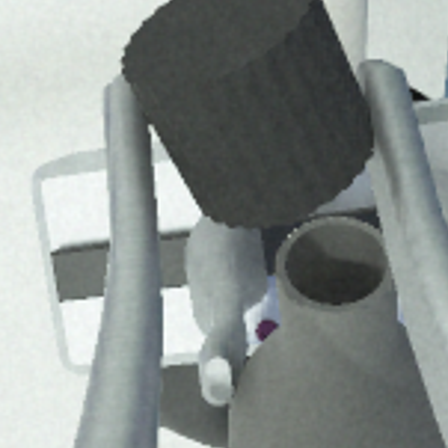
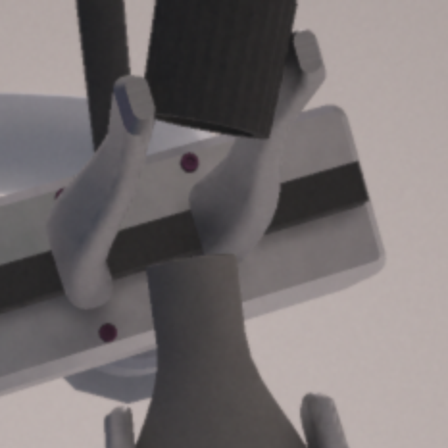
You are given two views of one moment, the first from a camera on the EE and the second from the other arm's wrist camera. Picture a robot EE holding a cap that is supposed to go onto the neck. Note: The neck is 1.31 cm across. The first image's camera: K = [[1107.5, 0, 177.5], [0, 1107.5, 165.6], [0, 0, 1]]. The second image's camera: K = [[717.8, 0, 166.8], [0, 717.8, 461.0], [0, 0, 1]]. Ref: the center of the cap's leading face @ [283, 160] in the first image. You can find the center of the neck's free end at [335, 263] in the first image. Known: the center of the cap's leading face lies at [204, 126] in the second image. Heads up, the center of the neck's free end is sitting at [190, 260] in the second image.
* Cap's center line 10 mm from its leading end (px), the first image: [242, 78]
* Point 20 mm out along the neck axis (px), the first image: [328, 135]
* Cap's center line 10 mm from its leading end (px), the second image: [218, 45]
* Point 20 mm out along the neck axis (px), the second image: [171, 111]
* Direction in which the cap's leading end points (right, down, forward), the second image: [-0.17, 0.92, 0.36]
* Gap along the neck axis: 17.7 mm
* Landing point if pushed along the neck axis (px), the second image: [220, 256]
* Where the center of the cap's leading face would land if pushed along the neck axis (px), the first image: [294, 270]

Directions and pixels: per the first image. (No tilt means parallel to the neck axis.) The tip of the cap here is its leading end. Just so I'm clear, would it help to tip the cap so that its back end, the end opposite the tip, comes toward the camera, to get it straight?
Yes

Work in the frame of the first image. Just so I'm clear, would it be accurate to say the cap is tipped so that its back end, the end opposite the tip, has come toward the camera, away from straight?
No

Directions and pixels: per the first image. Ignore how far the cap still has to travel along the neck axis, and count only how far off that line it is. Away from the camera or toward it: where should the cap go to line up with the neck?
Away from it

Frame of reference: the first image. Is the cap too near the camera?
Yes

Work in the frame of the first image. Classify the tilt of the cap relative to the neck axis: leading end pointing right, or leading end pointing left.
Right

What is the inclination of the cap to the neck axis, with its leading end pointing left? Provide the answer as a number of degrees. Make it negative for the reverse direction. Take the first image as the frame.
-17.3
